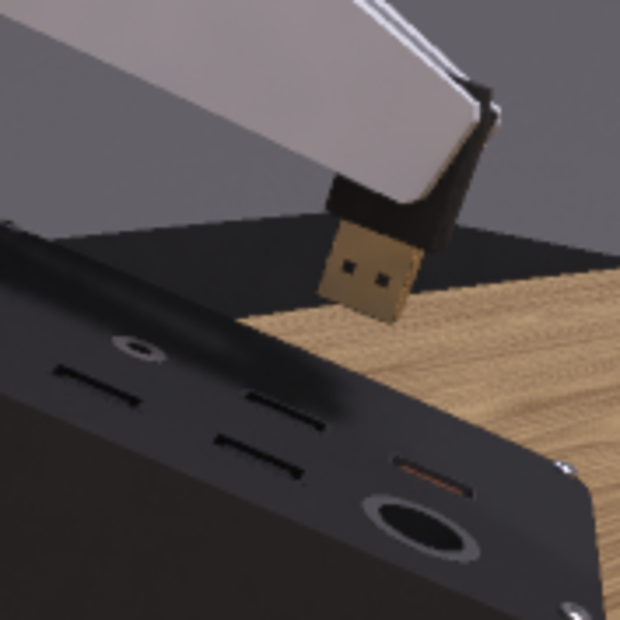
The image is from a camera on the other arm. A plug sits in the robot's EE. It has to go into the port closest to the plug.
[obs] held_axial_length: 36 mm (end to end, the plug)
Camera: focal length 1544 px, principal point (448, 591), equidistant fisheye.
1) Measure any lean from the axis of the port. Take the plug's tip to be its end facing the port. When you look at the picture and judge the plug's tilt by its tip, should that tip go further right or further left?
The tip should go further left.

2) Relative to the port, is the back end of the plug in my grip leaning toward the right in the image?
No

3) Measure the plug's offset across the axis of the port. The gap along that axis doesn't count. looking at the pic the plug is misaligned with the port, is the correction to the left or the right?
to the left
